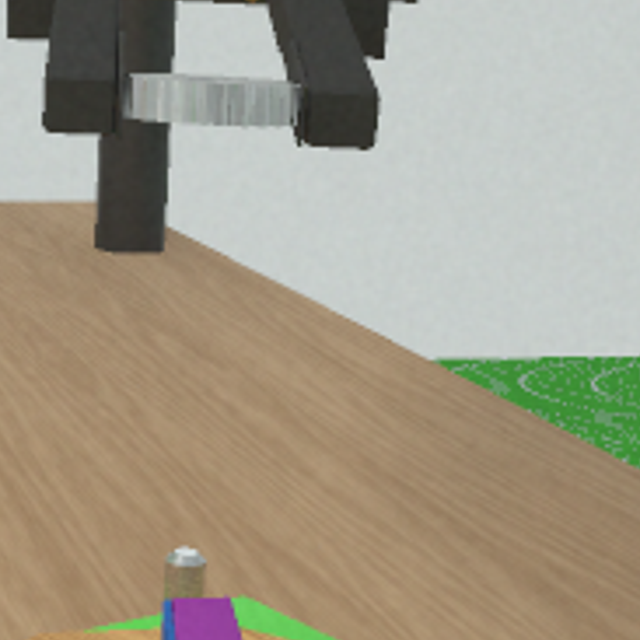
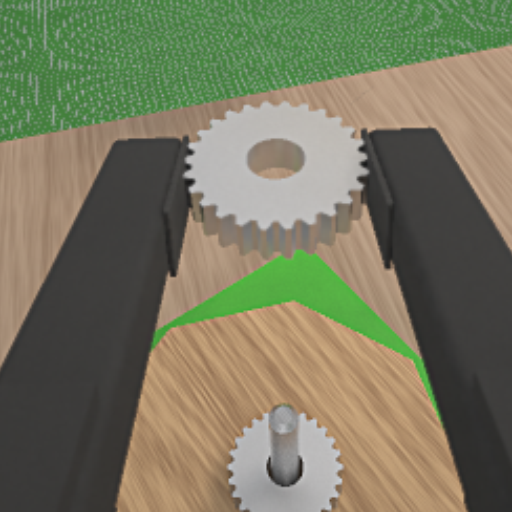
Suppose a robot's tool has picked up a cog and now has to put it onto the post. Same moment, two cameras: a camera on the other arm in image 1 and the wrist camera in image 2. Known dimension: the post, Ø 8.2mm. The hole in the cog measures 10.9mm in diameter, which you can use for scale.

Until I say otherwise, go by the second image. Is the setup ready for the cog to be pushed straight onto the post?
Yes. It's lined up and straight, so push it straight on.
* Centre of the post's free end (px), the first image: x=186, y=551
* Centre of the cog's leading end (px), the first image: x=209, y=119
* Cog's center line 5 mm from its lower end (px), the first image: x=211, y=92
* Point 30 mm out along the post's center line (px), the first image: x=194, y=406
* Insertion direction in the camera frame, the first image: [-0.04, 0.98, 0.20]
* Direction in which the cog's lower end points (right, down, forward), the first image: [-0.04, 0.98, 0.20]
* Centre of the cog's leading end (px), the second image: x=276, y=187
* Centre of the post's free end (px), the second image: x=283, y=415
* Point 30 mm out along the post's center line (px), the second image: x=281, y=351
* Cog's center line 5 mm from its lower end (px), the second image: x=276, y=168
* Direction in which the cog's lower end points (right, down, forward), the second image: [0.04, 0.80, 0.59]
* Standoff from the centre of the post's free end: 86 mm
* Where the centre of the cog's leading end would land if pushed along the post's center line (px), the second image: x=283, y=416
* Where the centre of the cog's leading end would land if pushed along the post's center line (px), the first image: x=186, y=551
